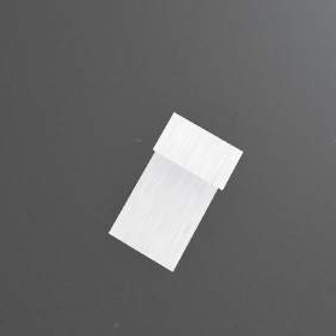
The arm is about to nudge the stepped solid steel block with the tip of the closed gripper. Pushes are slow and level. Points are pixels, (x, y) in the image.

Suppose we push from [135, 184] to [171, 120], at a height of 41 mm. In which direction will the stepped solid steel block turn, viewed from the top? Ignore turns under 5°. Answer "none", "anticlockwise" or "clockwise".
clockwise
